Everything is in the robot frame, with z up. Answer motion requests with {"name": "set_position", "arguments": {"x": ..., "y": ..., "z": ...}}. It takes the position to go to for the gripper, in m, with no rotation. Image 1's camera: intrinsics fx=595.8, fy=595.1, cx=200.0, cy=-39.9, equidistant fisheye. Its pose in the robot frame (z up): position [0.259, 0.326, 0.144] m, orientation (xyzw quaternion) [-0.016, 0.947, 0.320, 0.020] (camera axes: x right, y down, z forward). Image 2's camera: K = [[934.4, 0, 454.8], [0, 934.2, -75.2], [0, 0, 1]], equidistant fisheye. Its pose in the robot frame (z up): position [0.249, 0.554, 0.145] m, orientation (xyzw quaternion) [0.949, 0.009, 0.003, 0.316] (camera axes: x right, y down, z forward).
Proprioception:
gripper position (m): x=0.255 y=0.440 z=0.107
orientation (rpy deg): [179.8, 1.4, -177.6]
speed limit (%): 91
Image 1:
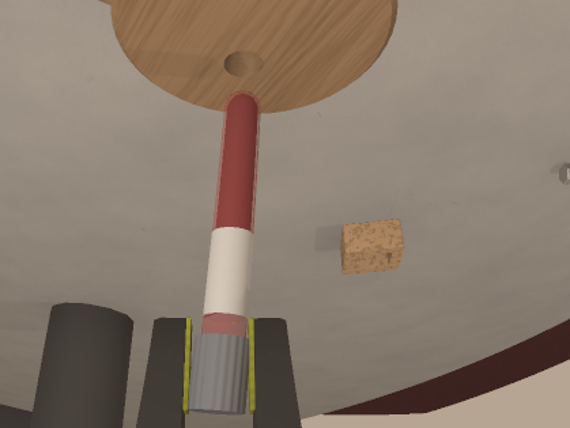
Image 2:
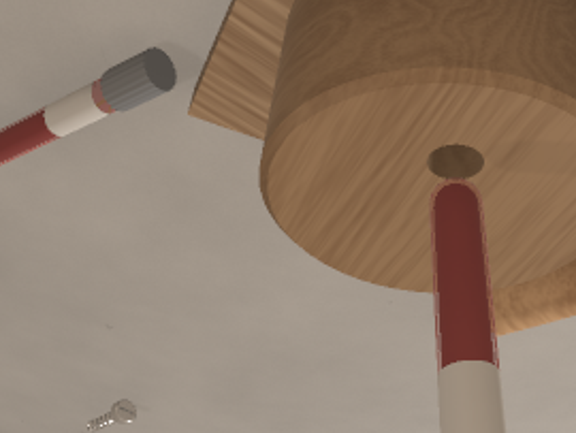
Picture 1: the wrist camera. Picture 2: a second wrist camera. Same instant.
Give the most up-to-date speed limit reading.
91%
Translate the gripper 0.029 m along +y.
{"name": "set_position", "arguments": {"x": 0.255, "y": 0.469, "z": 0.107}}
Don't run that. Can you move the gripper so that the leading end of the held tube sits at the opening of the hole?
{"name": "set_position", "arguments": {"x": 0.255, "y": 0.437, "z": 0.100}}
